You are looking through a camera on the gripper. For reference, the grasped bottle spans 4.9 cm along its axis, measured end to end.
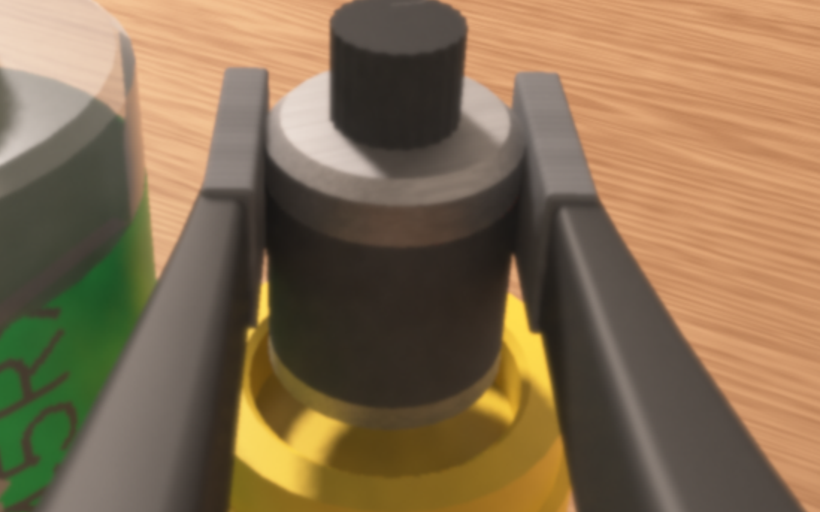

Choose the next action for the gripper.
It's lined up and straight, so push it straight in.
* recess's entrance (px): (385, 367)
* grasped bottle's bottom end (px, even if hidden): (383, 356)
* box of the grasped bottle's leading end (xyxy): [284, 292, 483, 429]
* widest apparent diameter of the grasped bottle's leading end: 198 px
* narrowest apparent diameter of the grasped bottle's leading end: 135 px
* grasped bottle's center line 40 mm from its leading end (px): (395, 96)
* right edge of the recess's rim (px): (521, 374)
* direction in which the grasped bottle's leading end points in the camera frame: [-0.01, 0.84, 0.55]
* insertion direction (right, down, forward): [-0.01, 0.84, 0.54]
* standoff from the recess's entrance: 0.2 mm
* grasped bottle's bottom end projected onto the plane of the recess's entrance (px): (383, 357)
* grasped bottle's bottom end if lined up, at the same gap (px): (385, 365)
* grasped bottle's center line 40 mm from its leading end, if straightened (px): (396, 95)
